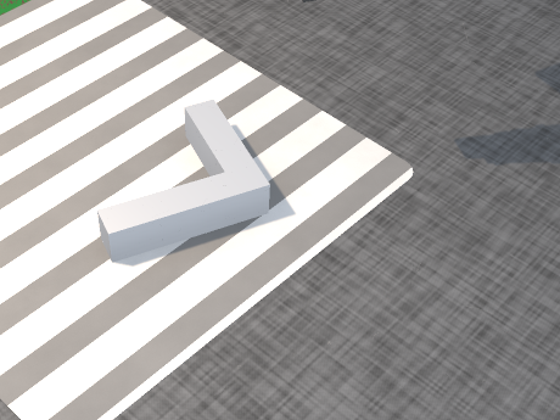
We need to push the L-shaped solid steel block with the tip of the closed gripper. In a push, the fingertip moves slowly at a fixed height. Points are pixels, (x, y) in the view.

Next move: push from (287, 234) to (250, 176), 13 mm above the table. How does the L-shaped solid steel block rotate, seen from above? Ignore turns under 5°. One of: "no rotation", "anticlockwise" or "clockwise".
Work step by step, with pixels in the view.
In the view, it goes mostly up.
The center of mass is at (199, 185).
The push's line passes right of the center of mass.
Pushing up, right of the center of mass, turns it counterclockwise.
Answer: anticlockwise
